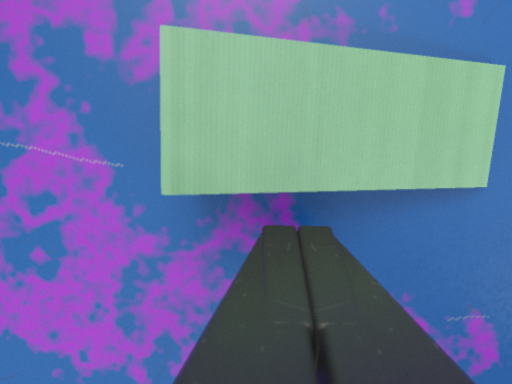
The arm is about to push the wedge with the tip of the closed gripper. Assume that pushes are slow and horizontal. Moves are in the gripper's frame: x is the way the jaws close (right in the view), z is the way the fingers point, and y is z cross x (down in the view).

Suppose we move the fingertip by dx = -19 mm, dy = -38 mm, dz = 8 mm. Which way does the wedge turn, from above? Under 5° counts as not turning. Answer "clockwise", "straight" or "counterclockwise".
clockwise

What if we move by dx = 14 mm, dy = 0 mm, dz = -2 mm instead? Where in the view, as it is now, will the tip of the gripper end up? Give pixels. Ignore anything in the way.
(351, 253)
